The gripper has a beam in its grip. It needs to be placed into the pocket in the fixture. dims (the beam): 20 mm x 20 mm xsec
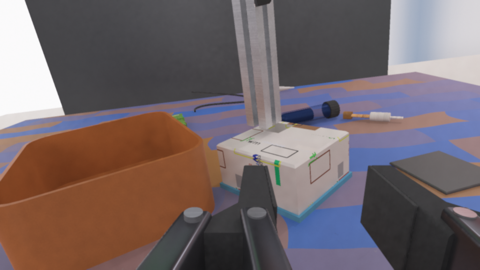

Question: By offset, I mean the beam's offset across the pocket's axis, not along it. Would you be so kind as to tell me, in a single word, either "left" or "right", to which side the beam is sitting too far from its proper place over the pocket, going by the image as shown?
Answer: left

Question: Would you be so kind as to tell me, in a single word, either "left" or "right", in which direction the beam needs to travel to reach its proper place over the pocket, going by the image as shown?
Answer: right

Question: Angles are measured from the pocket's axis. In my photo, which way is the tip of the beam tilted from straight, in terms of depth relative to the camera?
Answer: Away from the camera

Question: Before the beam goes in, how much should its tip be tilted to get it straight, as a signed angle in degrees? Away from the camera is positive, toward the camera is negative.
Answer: -4°
